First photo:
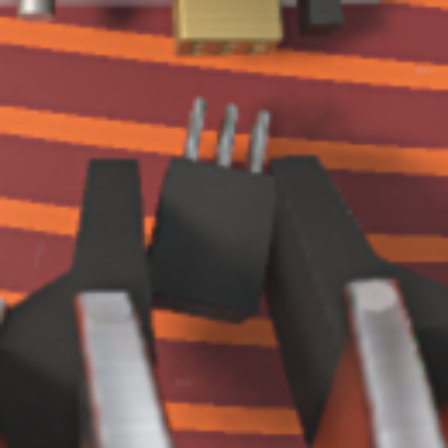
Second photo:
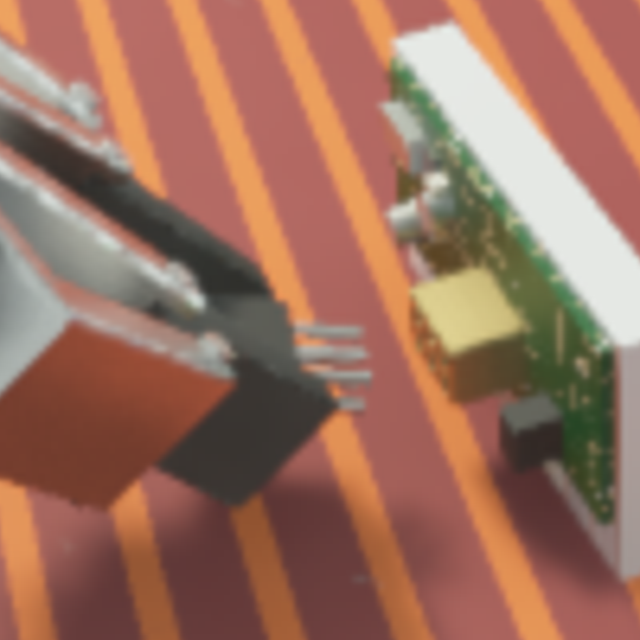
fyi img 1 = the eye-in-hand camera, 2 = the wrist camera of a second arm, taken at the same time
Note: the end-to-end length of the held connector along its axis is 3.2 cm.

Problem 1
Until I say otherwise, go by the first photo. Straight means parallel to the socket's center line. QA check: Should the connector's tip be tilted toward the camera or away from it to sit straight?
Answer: The tip should be tilted 18° toward the camera.
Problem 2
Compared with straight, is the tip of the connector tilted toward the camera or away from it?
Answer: The tip is tilted 18° away from the camera.
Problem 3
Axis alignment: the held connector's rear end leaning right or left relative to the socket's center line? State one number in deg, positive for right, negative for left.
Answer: -10
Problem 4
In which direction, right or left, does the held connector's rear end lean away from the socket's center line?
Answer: Left
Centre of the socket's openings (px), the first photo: (227, 48)
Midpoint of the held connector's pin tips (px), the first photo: (229, 115)
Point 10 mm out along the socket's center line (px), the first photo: (229, 110)
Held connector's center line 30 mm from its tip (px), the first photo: (196, 298)
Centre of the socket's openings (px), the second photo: (429, 348)
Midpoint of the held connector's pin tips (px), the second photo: (361, 369)
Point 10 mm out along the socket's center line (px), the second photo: (366, 368)
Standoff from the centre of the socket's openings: 10.8 mm
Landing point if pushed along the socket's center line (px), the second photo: (429, 348)
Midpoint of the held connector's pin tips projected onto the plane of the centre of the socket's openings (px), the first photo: (227, 48)
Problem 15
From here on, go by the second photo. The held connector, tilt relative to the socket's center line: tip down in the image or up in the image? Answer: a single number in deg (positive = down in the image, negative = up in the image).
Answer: +20
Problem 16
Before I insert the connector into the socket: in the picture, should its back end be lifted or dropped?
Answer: Dropped
